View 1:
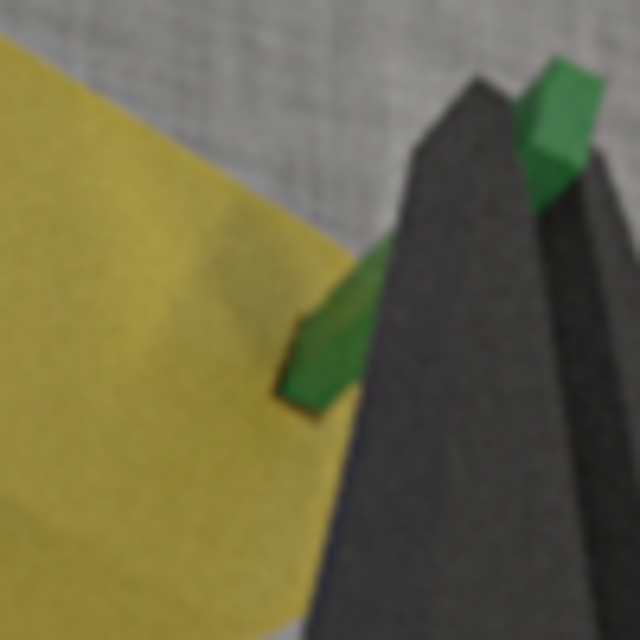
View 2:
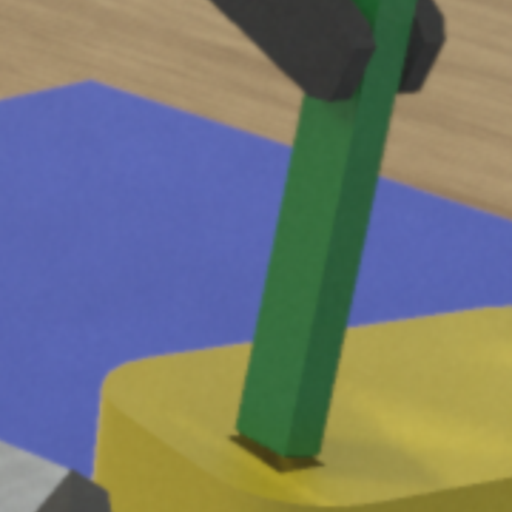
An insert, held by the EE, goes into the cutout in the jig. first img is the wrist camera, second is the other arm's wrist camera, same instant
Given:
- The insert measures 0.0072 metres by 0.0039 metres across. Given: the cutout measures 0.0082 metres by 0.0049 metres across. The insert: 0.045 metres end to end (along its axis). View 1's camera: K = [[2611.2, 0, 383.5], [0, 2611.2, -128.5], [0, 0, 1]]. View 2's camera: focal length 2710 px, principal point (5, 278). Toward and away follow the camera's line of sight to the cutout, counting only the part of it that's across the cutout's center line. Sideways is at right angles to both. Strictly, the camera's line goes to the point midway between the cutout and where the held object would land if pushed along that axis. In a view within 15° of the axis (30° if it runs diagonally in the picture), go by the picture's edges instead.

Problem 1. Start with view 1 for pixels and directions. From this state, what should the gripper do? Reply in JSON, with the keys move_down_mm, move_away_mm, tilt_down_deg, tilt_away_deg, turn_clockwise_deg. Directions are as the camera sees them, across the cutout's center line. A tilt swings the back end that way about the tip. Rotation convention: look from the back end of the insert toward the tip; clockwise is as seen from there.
{"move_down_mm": 0.0, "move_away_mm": 0.0, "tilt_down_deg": 5, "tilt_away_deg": 8, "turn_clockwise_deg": 1}
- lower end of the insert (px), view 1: (313, 365)
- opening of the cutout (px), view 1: (310, 368)
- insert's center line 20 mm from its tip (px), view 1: (415, 264)
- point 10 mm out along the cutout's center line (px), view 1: (378, 322)
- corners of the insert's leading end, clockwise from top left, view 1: (305, 316), (348, 337), (323, 416), (278, 395)
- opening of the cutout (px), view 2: (275, 451)
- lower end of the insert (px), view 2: (276, 444)
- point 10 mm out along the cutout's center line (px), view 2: (288, 343)
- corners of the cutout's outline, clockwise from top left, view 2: (225, 436), (271, 429), (326, 465), (279, 473)
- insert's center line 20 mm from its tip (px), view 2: (322, 221)
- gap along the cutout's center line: 0.6 mm
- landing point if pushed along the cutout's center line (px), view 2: (275, 451)
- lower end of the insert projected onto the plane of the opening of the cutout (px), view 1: (309, 368)
